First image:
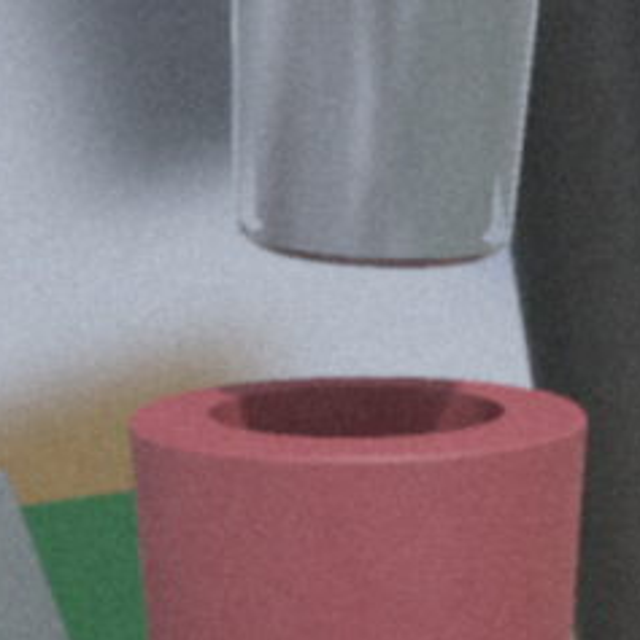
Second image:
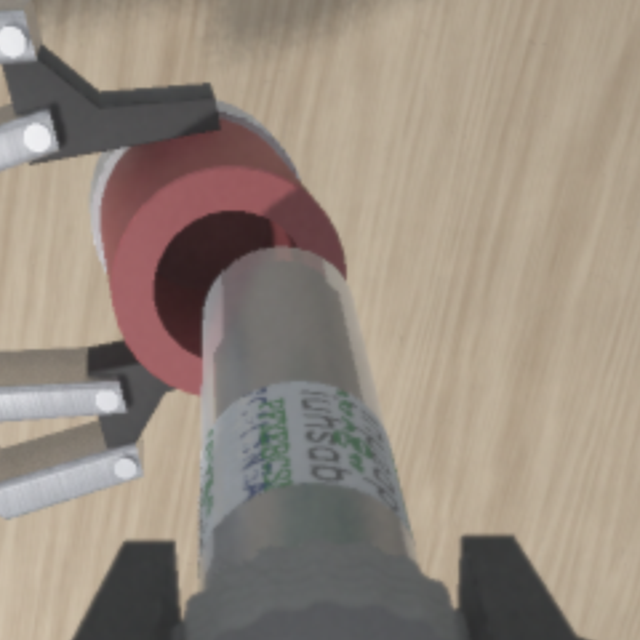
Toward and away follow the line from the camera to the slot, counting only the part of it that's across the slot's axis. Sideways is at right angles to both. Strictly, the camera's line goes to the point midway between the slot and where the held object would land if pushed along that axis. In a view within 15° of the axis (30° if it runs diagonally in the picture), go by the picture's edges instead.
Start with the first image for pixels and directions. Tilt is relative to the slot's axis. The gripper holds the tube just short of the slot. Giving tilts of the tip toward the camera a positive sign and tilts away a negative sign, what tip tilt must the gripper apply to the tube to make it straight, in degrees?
+8°

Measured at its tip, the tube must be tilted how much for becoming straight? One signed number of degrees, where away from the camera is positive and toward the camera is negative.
-8°

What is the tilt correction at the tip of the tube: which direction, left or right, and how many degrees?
Right, 3°

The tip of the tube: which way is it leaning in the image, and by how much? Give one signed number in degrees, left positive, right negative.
3°

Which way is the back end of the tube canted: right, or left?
It's canted right.

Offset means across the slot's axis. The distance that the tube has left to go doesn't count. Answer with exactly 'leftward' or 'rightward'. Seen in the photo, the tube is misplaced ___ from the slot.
rightward

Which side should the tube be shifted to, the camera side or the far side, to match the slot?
The camera side, 5 mm.

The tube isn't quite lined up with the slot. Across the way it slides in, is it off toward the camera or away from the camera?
away
